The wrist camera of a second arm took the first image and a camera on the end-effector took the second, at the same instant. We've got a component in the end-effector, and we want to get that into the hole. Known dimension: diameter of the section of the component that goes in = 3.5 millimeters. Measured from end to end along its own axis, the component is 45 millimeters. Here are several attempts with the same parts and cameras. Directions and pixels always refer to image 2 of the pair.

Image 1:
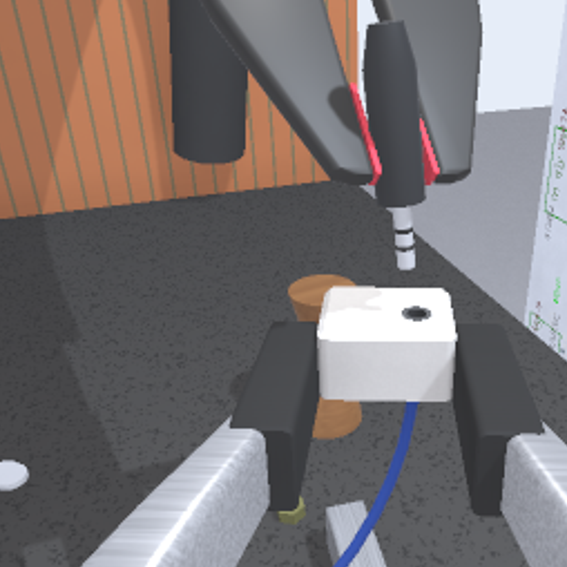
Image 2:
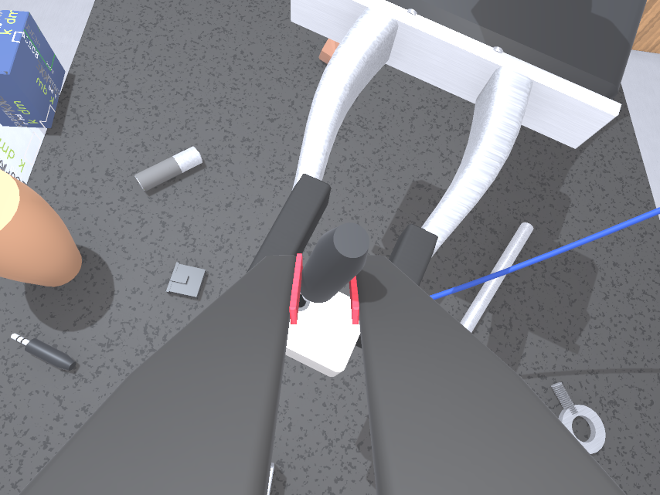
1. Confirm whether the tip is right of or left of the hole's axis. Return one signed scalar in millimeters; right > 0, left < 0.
2.1

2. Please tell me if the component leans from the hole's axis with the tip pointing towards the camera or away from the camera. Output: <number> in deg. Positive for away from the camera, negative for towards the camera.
3

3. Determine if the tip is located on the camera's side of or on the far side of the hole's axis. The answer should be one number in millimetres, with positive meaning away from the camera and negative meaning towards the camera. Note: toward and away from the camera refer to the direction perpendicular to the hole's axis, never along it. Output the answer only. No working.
-0.7
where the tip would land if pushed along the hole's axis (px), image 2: (305, 304)

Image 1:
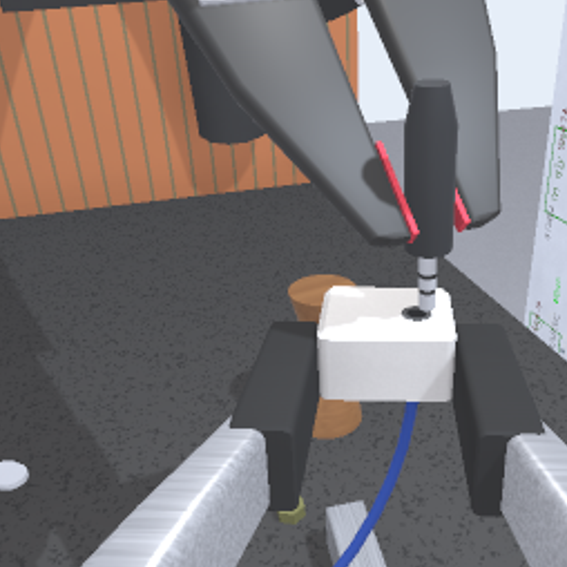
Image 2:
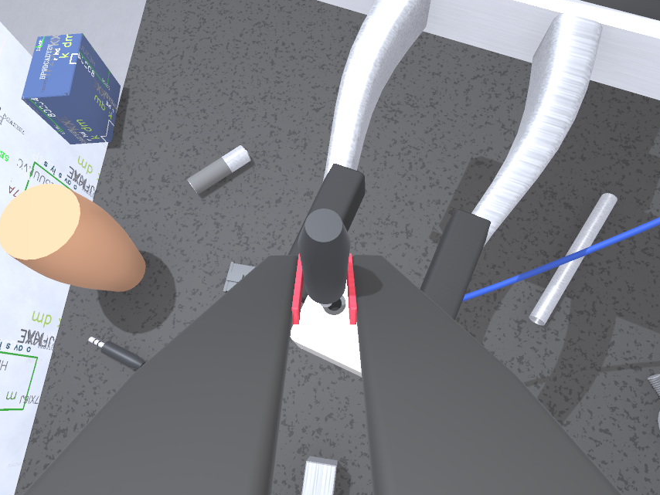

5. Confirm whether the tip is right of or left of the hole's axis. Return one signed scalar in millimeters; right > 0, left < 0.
-2.1

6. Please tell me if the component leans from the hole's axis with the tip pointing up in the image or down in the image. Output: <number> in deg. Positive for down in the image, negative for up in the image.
3

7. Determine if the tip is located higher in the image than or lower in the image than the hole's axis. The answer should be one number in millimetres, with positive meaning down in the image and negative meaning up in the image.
-0.3
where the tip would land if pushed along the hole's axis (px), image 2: (326, 302)
